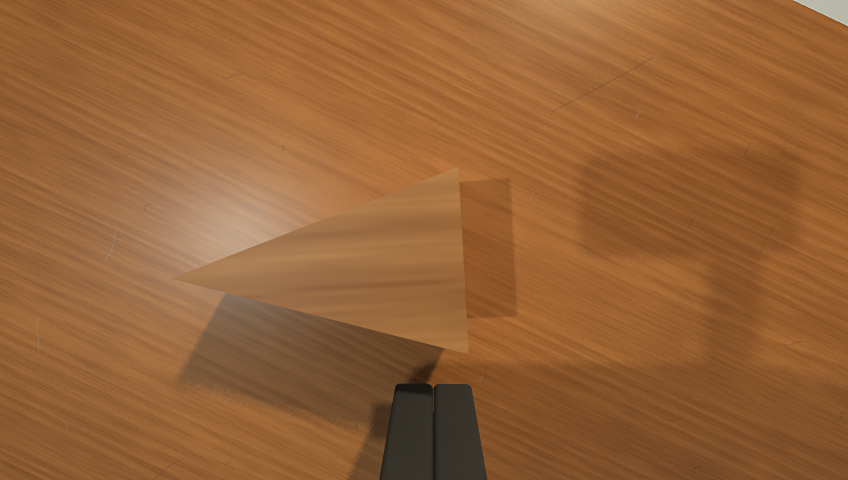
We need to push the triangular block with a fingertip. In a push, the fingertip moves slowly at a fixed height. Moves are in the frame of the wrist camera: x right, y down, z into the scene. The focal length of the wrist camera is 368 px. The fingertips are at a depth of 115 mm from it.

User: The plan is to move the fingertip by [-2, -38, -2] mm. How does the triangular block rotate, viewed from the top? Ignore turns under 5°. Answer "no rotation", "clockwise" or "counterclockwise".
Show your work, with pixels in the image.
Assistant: The push goes from [433, 405] to [426, 285].
In the image, it goes mostly up.
The center of mass is at [375, 260].
The push's line passes right of the center of mass.
Pushing up, right of the center of mass, turns it counterclockwise.
Answer: counterclockwise
